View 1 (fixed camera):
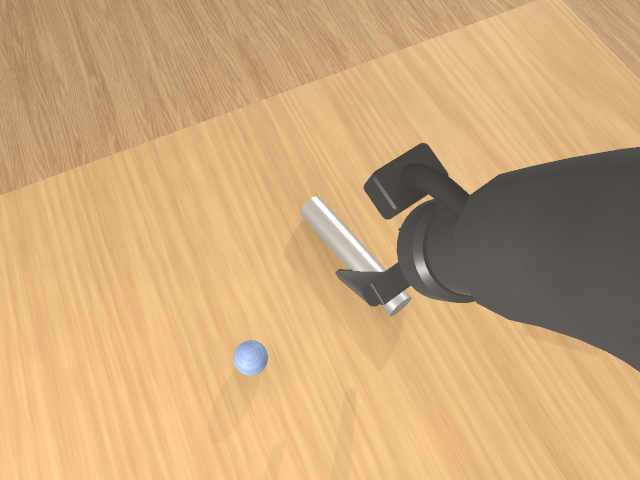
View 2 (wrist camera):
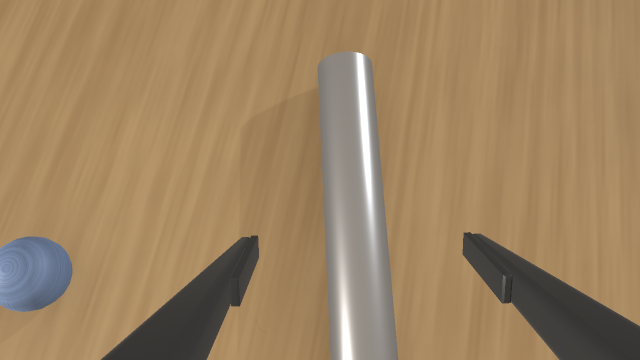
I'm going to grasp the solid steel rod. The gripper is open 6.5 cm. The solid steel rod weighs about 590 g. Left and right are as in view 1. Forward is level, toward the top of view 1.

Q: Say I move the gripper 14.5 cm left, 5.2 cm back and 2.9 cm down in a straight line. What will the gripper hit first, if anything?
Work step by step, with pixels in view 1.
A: Path of the gripper's tip: (371, 252) to (208, 321)
Height above the table: 6.0 cm to 3.1 cm
Nothing is in the way.
Answer: Nothing
